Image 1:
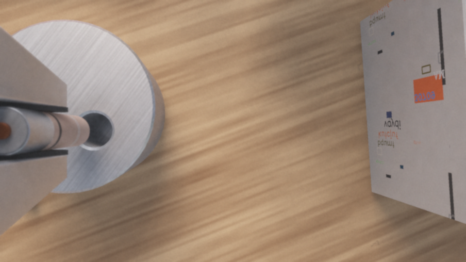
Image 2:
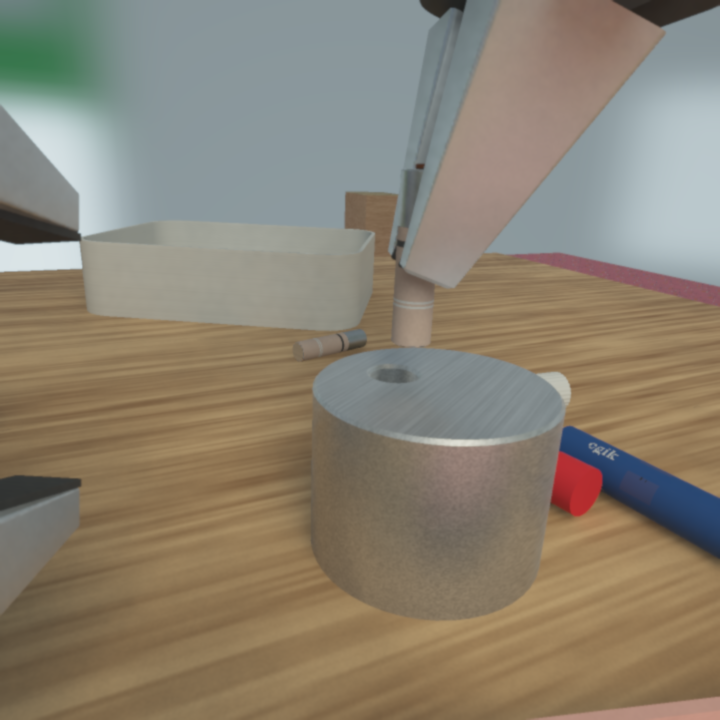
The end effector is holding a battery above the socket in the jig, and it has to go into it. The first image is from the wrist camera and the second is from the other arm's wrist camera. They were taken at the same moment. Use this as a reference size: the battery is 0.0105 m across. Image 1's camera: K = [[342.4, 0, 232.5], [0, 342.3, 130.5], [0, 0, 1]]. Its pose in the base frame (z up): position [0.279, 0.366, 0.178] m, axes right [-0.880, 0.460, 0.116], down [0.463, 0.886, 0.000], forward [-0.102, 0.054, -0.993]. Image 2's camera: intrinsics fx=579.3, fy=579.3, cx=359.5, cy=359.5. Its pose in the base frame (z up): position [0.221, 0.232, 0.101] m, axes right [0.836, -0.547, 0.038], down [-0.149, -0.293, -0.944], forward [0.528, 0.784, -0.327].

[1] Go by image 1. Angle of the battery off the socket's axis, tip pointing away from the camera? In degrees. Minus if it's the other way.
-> 0

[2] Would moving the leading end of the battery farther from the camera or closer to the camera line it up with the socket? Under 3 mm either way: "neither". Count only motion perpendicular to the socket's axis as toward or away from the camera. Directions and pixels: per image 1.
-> closer

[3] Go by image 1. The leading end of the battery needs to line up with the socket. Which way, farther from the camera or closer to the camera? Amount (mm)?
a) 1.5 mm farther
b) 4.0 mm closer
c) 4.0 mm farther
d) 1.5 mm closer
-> b
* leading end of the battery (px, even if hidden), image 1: (74, 130)
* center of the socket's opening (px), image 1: (93, 130)
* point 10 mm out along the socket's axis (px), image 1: (85, 130)
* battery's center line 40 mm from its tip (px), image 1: (13, 130)
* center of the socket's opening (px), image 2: (394, 373)
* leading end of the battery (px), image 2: (410, 342)
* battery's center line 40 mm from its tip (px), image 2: (421, 186)
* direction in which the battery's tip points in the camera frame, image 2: [-0.04, 0.94, 0.33]
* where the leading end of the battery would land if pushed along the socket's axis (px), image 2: (408, 372)
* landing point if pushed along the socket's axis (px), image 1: (82, 130)
